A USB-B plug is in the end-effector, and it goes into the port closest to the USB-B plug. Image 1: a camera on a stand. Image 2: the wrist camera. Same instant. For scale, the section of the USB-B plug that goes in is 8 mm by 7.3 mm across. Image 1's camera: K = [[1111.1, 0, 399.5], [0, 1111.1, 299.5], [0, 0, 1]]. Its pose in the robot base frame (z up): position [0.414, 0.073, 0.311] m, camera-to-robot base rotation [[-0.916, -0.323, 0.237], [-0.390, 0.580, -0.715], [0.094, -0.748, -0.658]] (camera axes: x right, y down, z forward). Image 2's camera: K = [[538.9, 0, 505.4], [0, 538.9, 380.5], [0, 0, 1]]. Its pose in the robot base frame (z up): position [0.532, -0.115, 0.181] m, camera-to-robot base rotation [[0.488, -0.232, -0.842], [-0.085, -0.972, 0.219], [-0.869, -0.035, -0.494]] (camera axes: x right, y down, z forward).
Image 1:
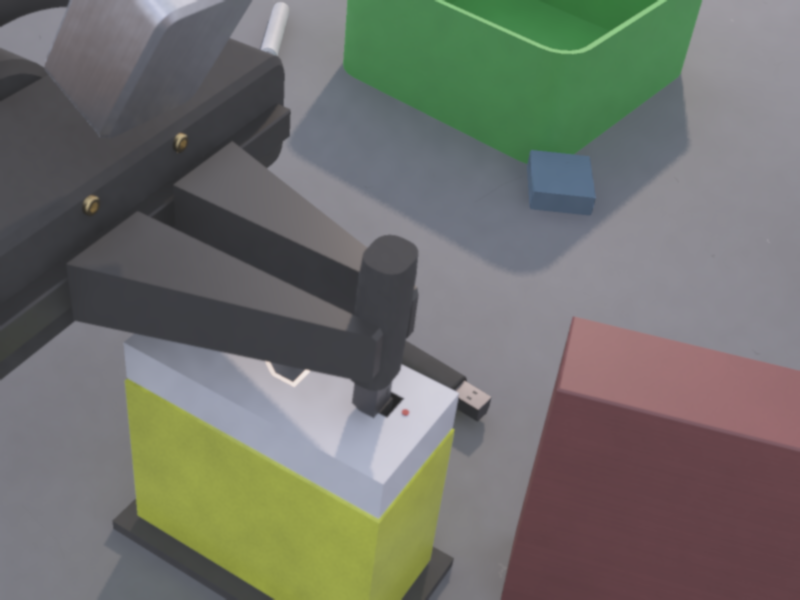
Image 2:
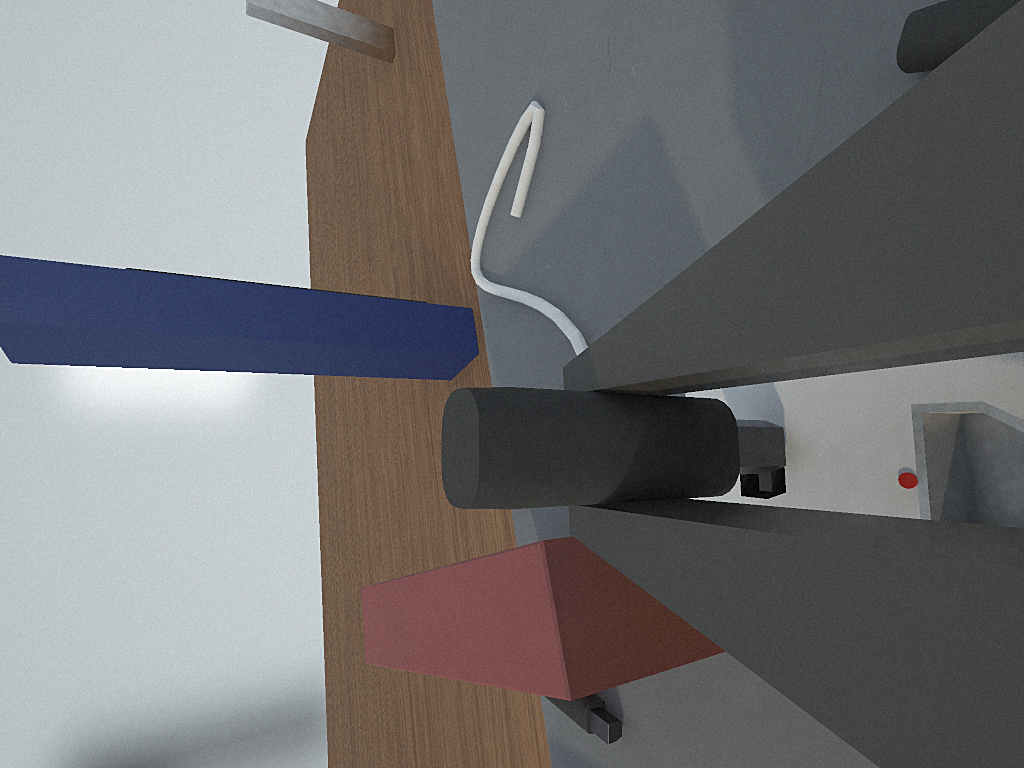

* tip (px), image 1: (369, 402)
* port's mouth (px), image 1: (383, 401)
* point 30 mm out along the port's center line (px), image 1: (393, 315)
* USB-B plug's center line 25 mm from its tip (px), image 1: (379, 334)
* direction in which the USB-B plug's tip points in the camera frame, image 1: [-0.11, 0.72, 0.68]
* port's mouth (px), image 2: (761, 470)
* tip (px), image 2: (764, 446)
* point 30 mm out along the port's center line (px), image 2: (614, 481)
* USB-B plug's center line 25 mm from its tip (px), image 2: (638, 447)
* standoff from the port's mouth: 1.6 mm
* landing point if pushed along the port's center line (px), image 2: (770, 446)
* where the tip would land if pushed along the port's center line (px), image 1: (369, 407)

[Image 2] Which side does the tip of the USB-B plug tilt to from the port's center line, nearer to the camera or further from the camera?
nearer

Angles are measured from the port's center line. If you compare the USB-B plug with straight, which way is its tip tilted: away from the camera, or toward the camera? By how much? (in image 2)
Toward the camera, 2 degrees

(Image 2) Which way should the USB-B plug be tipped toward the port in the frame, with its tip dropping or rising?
rising

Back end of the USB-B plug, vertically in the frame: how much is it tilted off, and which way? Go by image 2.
2°, up

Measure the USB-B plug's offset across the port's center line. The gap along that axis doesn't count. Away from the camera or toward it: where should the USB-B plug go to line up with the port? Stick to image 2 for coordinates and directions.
Away from it

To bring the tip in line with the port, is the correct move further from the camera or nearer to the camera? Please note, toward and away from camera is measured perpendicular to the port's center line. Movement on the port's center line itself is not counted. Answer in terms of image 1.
further

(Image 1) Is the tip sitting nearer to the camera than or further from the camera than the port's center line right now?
nearer
